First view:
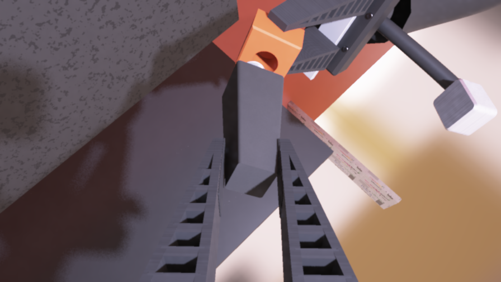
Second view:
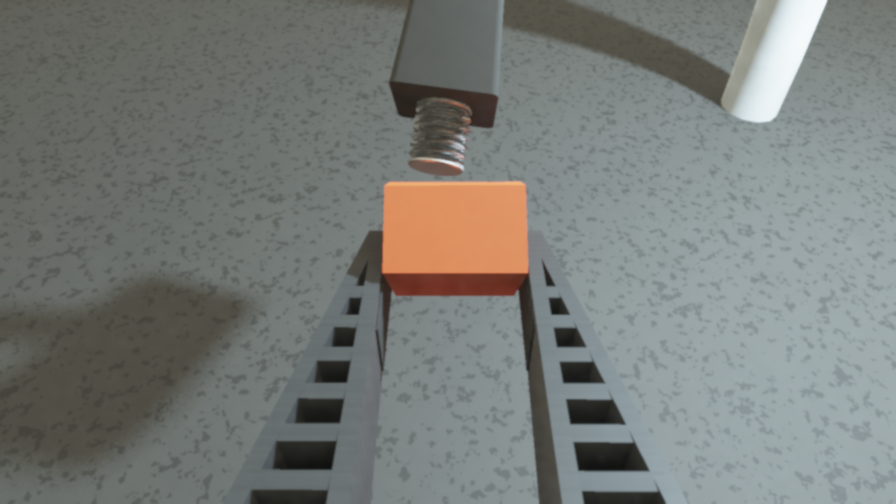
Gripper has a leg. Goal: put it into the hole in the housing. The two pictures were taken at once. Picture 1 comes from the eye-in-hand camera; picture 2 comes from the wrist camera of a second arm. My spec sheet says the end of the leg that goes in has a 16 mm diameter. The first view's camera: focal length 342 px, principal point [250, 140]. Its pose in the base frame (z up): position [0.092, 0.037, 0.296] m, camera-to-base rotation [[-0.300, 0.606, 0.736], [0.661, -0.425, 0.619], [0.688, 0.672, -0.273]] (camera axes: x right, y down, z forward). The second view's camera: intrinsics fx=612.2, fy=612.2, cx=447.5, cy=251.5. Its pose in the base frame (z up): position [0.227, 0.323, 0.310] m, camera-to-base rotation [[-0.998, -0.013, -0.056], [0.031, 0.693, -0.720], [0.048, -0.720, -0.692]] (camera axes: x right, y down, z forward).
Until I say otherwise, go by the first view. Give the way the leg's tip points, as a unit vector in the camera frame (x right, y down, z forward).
[0.01, -0.67, 0.74]
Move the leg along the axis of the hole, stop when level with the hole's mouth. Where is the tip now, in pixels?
[255, 61]
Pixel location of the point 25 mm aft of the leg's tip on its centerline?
[252, 95]
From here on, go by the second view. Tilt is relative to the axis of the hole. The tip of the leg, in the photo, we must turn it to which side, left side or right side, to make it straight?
right
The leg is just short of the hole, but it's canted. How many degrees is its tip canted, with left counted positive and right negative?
+8°
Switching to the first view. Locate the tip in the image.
[252, 71]
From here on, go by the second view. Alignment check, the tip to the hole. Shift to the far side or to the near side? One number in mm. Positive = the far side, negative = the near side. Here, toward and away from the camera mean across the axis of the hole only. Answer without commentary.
-5.7
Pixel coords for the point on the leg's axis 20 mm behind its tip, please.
[445, 98]
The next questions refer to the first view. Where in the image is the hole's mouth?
[264, 62]
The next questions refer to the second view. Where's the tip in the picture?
[435, 169]
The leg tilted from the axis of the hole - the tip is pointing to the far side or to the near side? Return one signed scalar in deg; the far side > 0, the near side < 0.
+7
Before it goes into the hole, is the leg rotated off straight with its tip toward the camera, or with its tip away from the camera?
It's rotated with its tip away from the camera.
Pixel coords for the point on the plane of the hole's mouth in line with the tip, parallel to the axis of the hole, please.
[435, 208]
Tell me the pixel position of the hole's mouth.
[442, 201]
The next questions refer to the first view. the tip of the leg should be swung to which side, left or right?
right
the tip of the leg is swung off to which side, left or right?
left
